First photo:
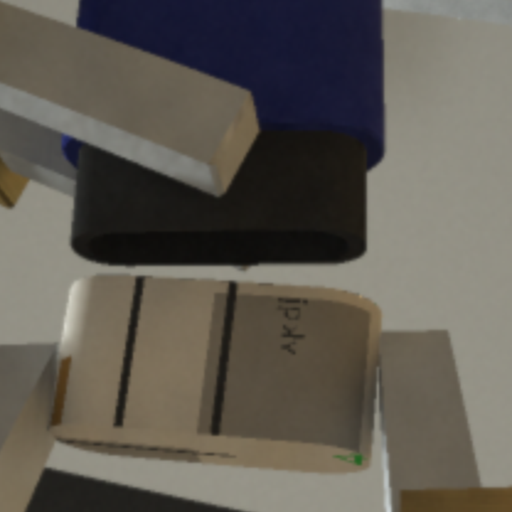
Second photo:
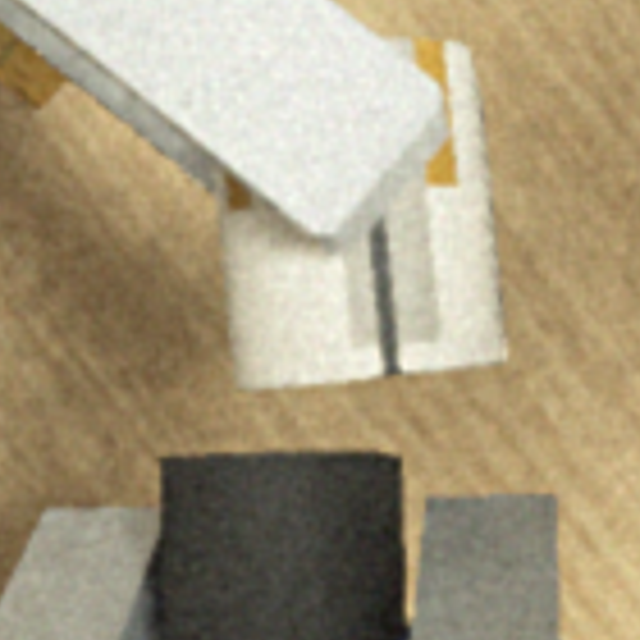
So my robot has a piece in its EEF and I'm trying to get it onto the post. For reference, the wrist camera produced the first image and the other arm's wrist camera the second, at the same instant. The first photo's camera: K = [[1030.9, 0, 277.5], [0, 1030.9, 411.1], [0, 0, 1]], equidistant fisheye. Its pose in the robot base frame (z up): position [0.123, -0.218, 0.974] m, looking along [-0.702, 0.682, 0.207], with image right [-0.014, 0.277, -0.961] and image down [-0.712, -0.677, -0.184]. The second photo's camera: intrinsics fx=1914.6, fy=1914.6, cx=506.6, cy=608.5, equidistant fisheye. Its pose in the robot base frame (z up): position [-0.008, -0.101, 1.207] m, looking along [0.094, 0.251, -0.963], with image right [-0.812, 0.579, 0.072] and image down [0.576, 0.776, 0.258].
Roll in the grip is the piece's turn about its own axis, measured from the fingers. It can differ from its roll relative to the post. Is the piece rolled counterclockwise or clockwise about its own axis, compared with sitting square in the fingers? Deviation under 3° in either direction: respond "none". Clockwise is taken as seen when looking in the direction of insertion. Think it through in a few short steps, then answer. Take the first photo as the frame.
Across its leading end, its midline runs from (75, 294) to (381, 314)
Square in the fingers, that would run from (75, 295) to (381, 314)
So it's rolled about 0°
Answer: none

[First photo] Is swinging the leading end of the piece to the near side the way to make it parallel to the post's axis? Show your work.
If it were straight, the piece would be seen about 72° from end-on
It's seen about 69° from end-on
Its tail end leans 72 - 69 = 3° to the near side, so its leading end points to the far side
Answer: yes

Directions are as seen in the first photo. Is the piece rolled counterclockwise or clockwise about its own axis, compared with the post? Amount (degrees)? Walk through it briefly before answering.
Across its leading end, its midline runs from (75, 294) to (381, 314)
Matched to the post, that would run from (75, 294) to (381, 314)
So it's rolled about 0°
Answer: 0°

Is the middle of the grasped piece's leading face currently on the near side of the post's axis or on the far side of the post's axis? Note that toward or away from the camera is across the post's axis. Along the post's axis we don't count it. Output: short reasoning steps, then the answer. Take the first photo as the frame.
The first photo: leading end at (224, 303), post at (216, 247)
The second photo: leading end at (384, 374), post at (292, 456)
Let g be the gap along the axis, d the offset away from the first photo's camera, and s the offset to the right in the first photo
s ≈ 1.9 mm
In the first photo it looks 10.2 mm out along the axis: 0.94 g + 0.35 d = 10.2
In the second photo it looks 9.1 mm across the axis (right is positive): 0.96 d + 0.28 s = 9.1
Solving: g = 7.5 mm, d = 8.9 mm
Answer: far side
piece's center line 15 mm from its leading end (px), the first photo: (214, 382)
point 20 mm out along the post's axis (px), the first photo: (212, 357)
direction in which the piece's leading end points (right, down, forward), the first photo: [0.10, -0.96, 0.26]
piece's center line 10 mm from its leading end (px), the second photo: (374, 271)
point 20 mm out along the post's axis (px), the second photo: (286, 249)
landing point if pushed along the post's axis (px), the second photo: (387, 453)
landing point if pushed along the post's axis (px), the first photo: (226, 265)
